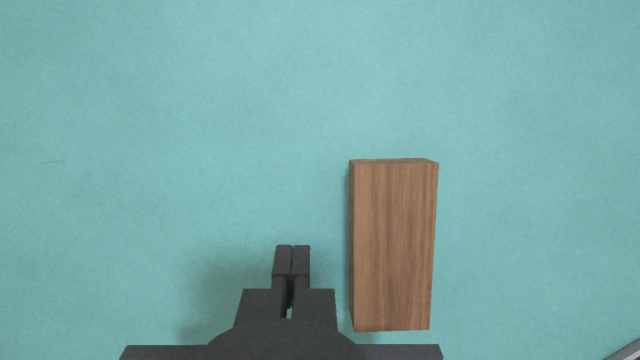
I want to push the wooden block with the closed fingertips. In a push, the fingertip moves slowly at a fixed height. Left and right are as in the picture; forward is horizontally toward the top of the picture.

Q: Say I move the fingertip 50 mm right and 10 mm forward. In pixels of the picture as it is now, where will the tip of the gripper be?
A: [386, 244]

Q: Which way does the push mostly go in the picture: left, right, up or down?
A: right

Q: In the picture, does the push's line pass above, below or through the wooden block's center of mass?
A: Through it

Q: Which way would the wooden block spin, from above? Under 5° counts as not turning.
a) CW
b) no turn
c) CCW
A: b
